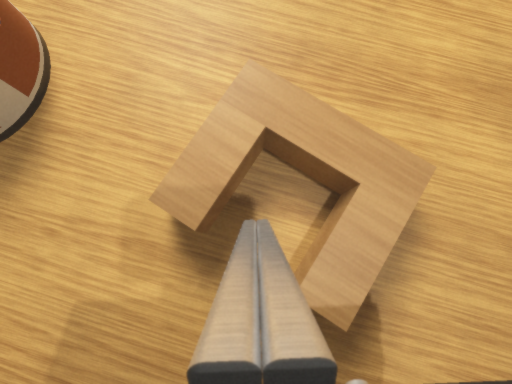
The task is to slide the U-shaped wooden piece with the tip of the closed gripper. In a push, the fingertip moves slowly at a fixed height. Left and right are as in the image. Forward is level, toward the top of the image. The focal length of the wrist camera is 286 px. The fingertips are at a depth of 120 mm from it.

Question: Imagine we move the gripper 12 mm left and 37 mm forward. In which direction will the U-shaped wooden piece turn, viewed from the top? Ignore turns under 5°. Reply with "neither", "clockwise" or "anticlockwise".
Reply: clockwise
